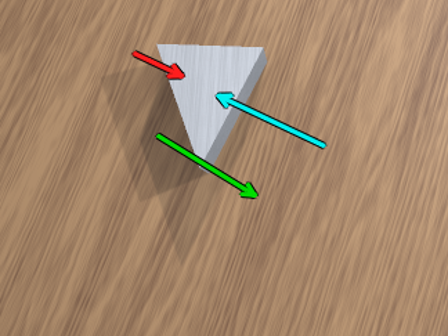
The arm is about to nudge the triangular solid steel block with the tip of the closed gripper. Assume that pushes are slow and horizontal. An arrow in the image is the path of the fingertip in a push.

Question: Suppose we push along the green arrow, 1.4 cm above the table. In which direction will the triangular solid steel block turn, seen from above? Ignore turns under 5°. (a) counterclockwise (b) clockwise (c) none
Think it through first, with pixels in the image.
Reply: The push goes from (158, 136) to (254, 195).
In the image, it goes mostly right.
The center of mass is at (210, 91).
The push's line passes below the center of mass.
Pushing right, below the center of mass, turns it counterclockwise.
Answer: a
